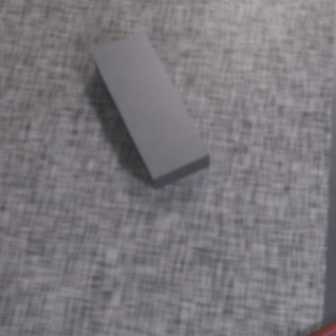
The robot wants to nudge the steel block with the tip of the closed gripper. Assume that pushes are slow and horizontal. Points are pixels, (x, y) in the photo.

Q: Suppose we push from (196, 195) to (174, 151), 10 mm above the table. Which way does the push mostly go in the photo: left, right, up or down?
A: up

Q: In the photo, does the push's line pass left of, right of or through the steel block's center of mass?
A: Through it

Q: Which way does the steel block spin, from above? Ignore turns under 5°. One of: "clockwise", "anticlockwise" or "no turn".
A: no turn
